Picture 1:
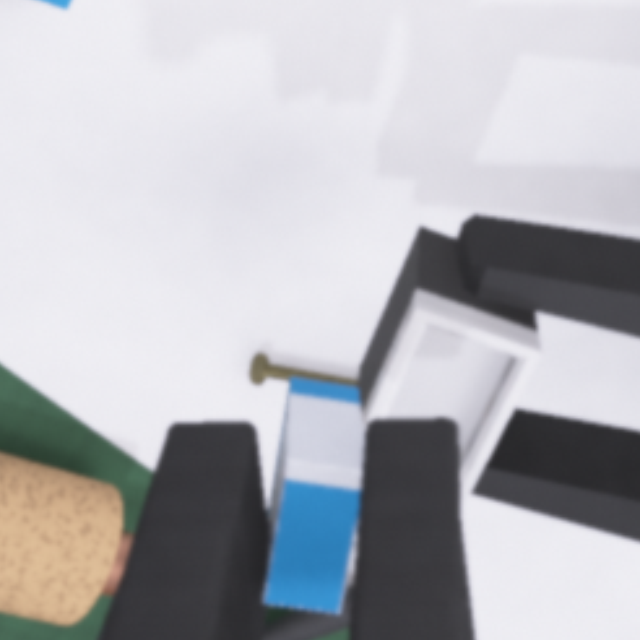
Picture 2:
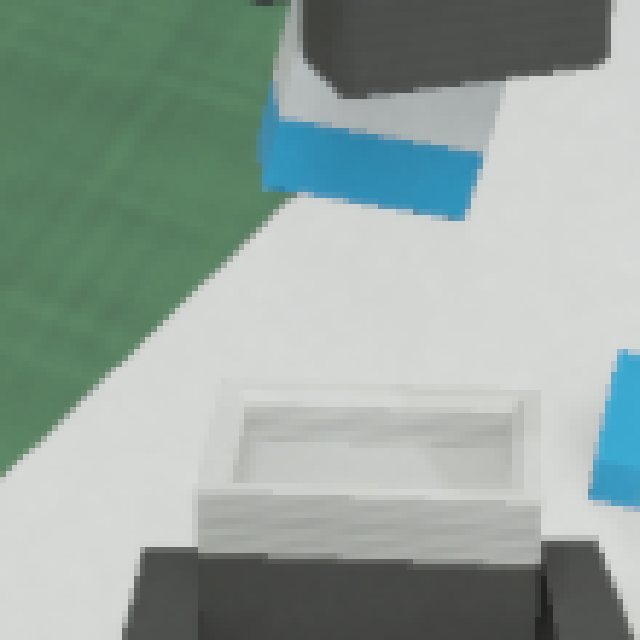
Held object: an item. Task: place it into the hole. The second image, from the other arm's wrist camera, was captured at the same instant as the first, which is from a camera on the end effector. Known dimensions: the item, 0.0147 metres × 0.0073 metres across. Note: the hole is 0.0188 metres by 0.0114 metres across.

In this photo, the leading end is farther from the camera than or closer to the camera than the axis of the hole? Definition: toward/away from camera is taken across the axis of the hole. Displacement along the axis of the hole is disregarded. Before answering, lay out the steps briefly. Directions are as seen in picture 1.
Picture 1: leading end at (312, 445), hole at (442, 409)
Picture 2: leading end at (359, 183), hole at (373, 438)
Let g be the gap along the axis, d the offset away from picture 1's camera, and s the offset to the right in picture 1
s ≈ -14.3 mm
In picture 1 it looks 3.8 mm out along the axis: 0.54 g + 0.84 d + 0.08 s = 3.8
In picture 2 it looks 18.3 mm out along the axis: 0.87 g - 0.12 d - 0.48 s = 18.3
Solving: g = 12.8 mm, d = -2.4 mm
Answer: closer
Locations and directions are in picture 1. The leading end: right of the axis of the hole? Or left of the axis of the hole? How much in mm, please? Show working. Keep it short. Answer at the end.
Leading end at (312, 445), hole at (442, 409)
Gap along the axis ≈ 12.8 mm
Pushed straight in, it lands at (322, 383)
Its miss has a component of 121.8 px left
Scale that way ≈ 8.51 px/mm
Offset = 121.8 / 8.51 = 14.3 mm
Answer: left, 14.3 mm
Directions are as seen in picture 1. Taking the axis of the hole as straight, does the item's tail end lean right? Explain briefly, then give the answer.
Leading end at (312, 445)
20 mm back along its center line: (313, 525)
If it were straight, that would be at (294, 563)
The difference has a component of 17.9 px right
At about 10.63 px/mm, that's 17.9 / 10.63 = 1.7 mm
Its tail end leans asin(1.7 / 20) = 5° that way, so its leading end points left
Answer: yes
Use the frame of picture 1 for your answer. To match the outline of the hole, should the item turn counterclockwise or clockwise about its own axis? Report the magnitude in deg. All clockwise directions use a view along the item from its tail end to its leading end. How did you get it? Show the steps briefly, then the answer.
Across its leading end, its midline runs from (279, 440) to (345, 450)
Matched to the hole, that would run from (280, 435) to (344, 455)
So it's rolled about 9° counterclockwise
Answer: clockwise, 9°
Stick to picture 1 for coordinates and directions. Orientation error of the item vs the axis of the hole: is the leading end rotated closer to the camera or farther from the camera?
farther
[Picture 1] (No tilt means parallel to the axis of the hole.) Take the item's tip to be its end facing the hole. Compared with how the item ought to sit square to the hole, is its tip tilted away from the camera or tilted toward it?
Away from the camera
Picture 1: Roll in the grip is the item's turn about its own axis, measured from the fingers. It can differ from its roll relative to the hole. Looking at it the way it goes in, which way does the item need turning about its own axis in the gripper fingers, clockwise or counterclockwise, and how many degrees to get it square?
13° counterclockwise
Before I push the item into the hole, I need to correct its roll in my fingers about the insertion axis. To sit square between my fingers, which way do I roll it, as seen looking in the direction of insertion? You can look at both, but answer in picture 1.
Counterclockwise
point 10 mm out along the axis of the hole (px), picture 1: (442, 457)
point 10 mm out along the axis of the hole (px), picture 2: (374, 307)
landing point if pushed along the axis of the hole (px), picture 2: (358, 341)
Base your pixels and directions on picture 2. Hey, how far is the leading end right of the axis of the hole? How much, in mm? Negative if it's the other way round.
-1.1
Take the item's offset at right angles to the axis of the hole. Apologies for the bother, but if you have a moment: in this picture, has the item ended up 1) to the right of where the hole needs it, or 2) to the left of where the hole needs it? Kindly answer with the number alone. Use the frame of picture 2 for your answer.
2
